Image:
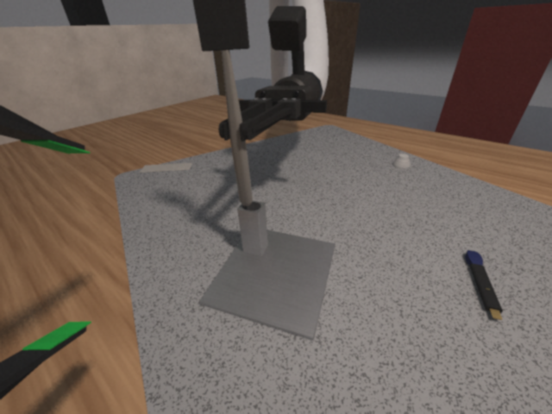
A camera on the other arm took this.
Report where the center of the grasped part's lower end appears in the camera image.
[246, 204]
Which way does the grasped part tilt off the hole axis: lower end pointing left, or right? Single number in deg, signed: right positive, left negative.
+1
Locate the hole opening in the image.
[251, 206]
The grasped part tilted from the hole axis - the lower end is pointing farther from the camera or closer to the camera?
Closer
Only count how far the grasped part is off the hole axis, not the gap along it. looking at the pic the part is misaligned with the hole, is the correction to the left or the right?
to the right
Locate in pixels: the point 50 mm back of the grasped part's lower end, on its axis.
[238, 145]
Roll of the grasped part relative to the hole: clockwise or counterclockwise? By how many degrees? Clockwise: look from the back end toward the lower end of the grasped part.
Hard to tell from this view: somewhere between 21° clockwise and 10° counterclockwise. A closer look or another angle would help.
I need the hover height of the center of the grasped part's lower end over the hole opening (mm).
2.4 mm
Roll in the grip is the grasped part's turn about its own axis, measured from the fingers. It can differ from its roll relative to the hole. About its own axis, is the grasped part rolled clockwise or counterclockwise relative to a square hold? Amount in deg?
Hard to tell from this view: somewhere between 24° clockwise and 8° counterclockwise. I'd look again from closer, or from another side.
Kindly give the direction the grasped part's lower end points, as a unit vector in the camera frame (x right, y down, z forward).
[0.06, 0.84, 0.54]
